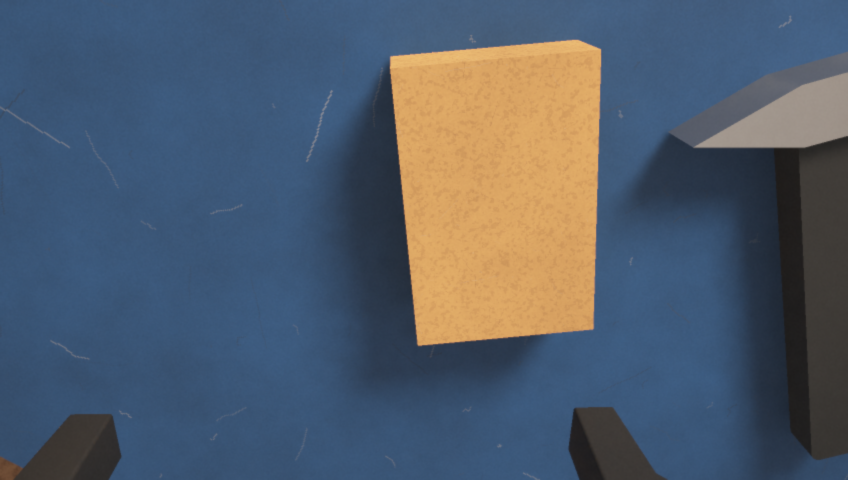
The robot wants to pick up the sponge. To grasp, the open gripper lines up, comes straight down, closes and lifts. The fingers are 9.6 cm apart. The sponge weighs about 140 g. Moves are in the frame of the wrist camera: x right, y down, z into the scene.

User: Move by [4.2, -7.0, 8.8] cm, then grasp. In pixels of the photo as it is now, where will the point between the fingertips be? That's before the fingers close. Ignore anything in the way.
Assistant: [498, 158]

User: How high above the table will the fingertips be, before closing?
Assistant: 0.8 cm

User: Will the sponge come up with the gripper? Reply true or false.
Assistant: true

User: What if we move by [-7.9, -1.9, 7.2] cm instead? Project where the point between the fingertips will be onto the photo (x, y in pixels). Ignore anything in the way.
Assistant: [132, 306]

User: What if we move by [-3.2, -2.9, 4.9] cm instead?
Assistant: [255, 280]

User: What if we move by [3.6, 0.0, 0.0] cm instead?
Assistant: [519, 433]
